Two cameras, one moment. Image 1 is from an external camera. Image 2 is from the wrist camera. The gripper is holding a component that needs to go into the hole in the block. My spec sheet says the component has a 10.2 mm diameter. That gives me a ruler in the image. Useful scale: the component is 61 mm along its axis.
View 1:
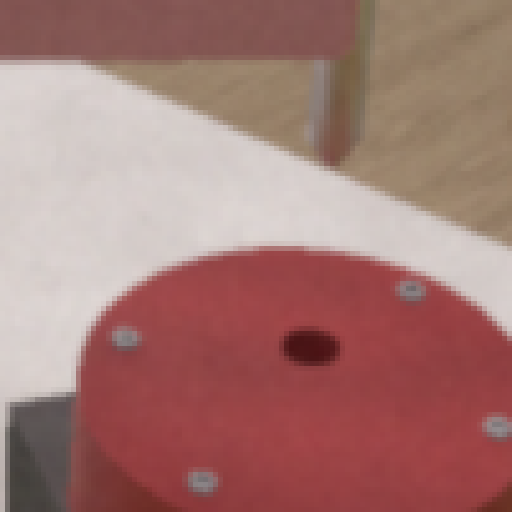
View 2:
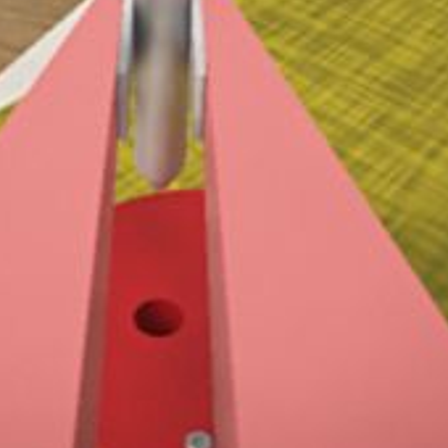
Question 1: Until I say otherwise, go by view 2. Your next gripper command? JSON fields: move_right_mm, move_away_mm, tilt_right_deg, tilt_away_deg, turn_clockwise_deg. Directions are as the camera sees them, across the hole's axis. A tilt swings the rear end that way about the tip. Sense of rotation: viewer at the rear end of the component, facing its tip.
{"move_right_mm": 0.5, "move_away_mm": 0.4, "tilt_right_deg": 0, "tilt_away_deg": 0, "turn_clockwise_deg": 0}
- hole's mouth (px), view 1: [310, 347]
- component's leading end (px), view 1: [331, 161]
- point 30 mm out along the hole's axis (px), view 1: [325, 226]
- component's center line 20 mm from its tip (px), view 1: [341, 73]
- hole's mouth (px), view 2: [158, 317]
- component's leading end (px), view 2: [159, 183]
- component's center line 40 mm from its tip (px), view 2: [162, 13]
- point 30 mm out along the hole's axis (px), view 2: [161, 232]
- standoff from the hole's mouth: 45 mm
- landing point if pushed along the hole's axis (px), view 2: [156, 319]
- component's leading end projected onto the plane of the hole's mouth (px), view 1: [309, 345]
